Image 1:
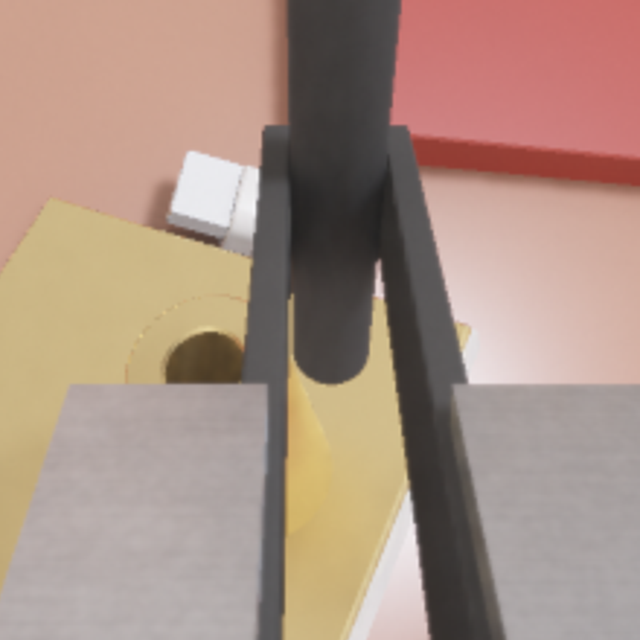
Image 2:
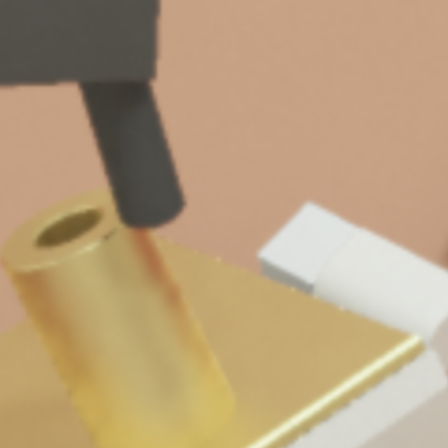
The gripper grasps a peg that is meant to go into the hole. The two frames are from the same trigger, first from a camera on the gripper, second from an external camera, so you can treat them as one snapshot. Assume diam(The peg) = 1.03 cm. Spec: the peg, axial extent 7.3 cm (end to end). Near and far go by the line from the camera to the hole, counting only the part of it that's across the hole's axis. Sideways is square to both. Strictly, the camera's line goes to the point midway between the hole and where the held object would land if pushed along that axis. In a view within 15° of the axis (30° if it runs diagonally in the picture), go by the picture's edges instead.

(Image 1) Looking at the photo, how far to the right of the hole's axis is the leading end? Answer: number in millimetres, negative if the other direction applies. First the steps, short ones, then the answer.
Leading end at [330, 352], hole at [203, 366]
Gap along the axis ≈ 1.0 mm
Pushed straight in, it lands at [332, 355]
Its miss has a component of 120.6 px to the right
Scale that way ≈ 7.37 px/mm
Offset = 120.6 / 7.37 = 16.4 mm
So: 16.4
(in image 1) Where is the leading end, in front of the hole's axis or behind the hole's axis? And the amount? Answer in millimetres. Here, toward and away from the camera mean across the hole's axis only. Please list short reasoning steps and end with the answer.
Image 1: leading end at [330, 352], hole at [203, 366]
Image 2: leading end at [153, 214], hole at [67, 226]
Let g be the gap along the axis, d the offset away from image 1's camera, and s the offset to the right in image 1
s ≈ 16.4 mm
In image 1 it looks -7.3 mm out along the axis: 0.52 g + 0.85 d - 0.08 s = -7.3
In image 2 it looks -3.9 mm out along the axis: 0.93 g + 0.34 d - 0.14 s = -3.9
Solving: g = 1.1 mm, d = -7.7 mm
So: In front, 7.7 mm
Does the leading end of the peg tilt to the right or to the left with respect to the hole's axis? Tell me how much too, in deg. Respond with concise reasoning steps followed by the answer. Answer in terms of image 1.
Leading end at [330, 352]
50 mm back along its center line: [339, 117]
If it were straight, that would be at [243, 124]
The difference has a component of 88.0 px to the right
At about 9.86 px/mm, that's 88.0 / 9.86 = 8.9 mm
Its rear end leans asin(8.9 / 50) = 10° that way, so its leading end points to the left
So: Left, 10°
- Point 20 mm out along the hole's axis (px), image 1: [161, 293]
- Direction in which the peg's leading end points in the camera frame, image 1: [0.01, 0.63, 0.77]
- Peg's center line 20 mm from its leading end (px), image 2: [119, 100]
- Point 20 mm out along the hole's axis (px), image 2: [11, 114]
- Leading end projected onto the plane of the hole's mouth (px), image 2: [156, 219]
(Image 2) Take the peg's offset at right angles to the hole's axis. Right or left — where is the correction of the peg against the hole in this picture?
Left
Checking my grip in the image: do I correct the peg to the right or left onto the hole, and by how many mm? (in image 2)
Left, 12.4 mm
